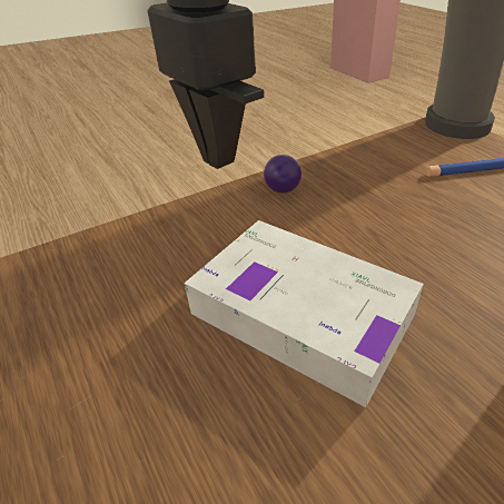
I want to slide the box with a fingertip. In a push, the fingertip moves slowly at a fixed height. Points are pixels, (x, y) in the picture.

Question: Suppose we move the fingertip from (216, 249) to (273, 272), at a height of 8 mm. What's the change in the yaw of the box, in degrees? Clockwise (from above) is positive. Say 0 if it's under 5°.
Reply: 13
